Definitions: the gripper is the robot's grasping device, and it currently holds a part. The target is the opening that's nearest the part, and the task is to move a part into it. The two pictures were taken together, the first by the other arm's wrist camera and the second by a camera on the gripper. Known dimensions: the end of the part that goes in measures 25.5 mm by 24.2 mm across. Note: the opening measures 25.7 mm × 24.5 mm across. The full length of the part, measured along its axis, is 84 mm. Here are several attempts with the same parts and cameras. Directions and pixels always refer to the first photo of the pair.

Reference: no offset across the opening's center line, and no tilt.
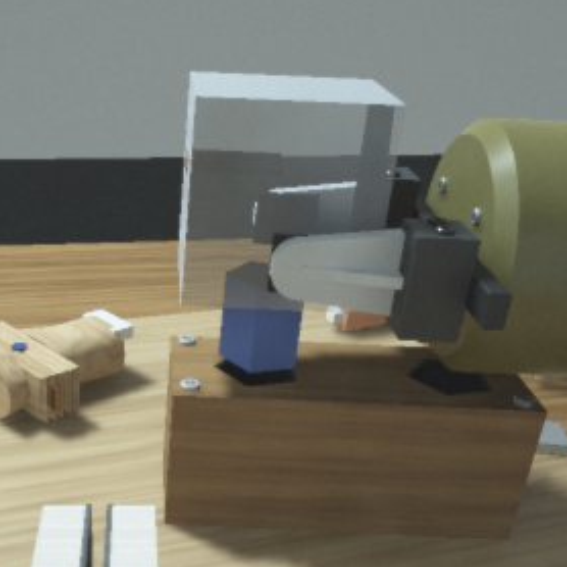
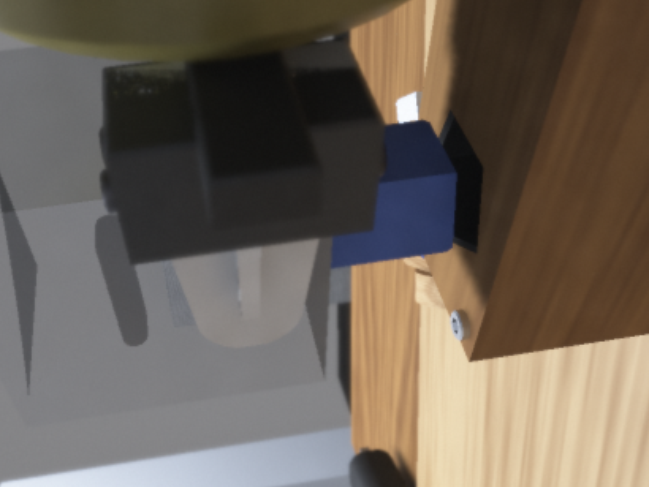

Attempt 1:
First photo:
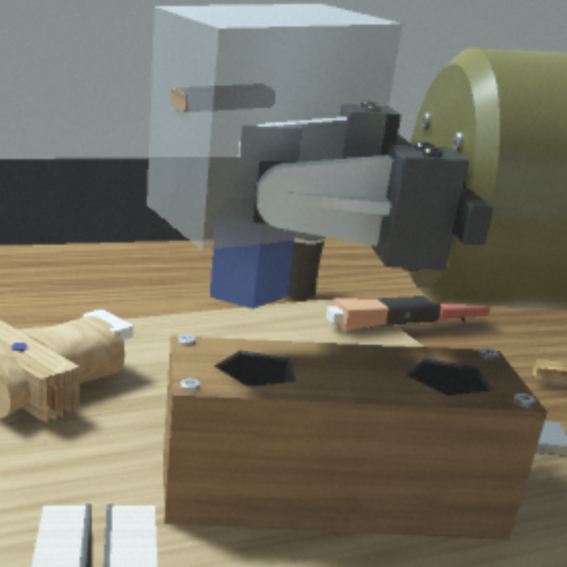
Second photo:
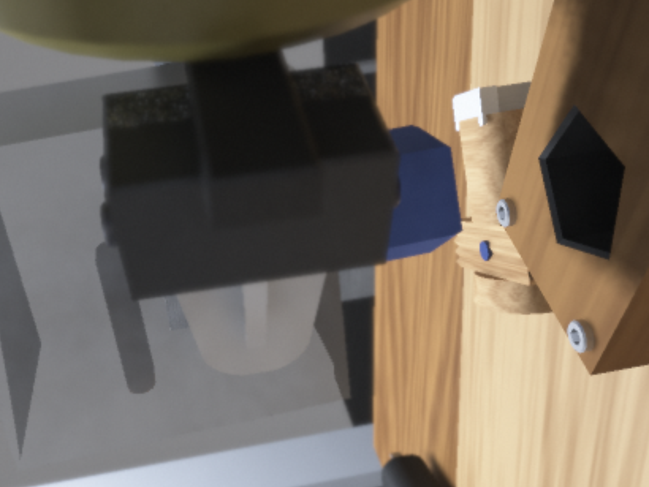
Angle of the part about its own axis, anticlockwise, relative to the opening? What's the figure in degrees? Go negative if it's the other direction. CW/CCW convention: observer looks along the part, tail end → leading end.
22.4
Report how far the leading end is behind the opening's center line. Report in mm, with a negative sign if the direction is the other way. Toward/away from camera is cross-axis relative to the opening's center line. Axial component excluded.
9.8
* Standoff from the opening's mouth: 22.1 mm

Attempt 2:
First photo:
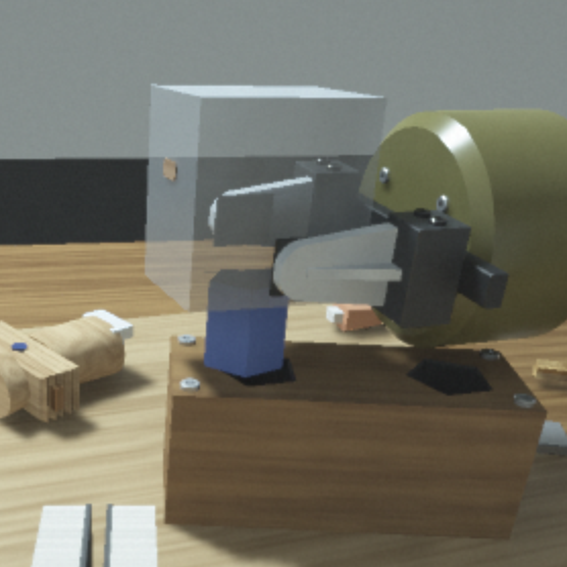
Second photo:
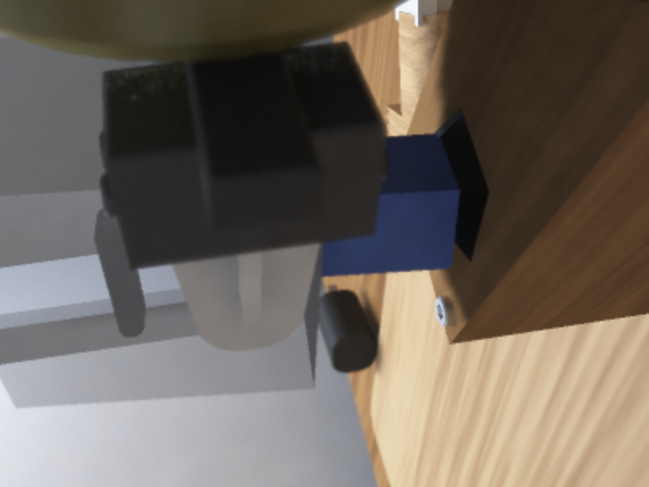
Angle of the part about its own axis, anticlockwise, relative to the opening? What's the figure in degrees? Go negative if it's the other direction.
17.9
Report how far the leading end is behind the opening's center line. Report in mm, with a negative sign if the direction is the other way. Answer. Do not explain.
-1.6
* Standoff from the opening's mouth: 2.0 mm
